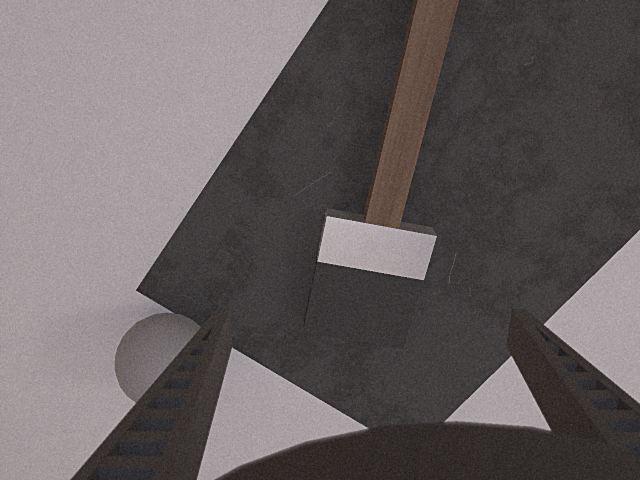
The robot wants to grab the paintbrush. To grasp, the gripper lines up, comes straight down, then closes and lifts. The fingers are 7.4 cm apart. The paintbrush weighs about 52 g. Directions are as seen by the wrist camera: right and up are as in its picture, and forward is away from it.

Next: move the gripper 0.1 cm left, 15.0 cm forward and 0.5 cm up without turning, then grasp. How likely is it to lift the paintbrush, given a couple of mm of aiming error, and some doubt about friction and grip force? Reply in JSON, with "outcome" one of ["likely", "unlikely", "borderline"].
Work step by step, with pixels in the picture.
Open fingertips: (275, 273) and (410, 273)
Their height above the table: 0.7 cm
Way in: a finger hits the paintbrush at (418, 279).
Answer: {"outcome": "unlikely"}
